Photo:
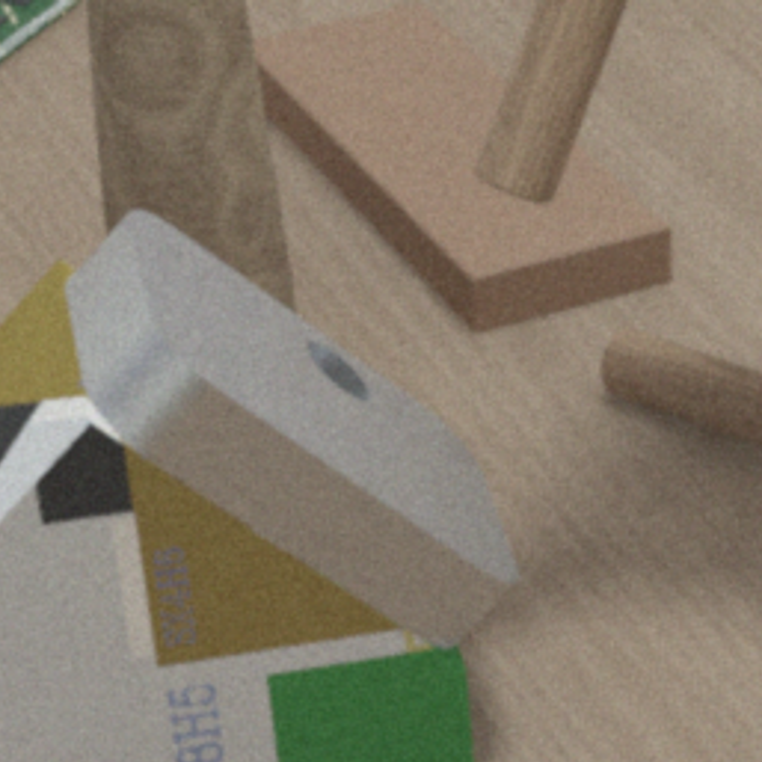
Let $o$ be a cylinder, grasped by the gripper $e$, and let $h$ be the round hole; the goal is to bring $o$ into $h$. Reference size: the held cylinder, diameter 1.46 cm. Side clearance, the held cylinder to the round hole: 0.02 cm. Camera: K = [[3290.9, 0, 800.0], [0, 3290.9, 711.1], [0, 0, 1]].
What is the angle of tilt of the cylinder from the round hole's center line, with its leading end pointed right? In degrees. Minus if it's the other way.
+22
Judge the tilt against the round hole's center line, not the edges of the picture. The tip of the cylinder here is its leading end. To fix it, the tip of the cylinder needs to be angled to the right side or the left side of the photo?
It needs to be angled to the left side.
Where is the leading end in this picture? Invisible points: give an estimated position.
(512, 189)
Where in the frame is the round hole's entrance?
(339, 371)
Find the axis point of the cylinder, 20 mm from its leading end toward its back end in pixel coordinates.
(552, 82)
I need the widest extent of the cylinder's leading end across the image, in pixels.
75
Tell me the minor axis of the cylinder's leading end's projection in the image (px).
12
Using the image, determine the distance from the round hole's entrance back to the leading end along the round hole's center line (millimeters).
45.7
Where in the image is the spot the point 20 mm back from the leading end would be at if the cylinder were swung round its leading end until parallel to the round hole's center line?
(589, 107)
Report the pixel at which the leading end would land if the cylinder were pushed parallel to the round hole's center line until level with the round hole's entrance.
(341, 371)
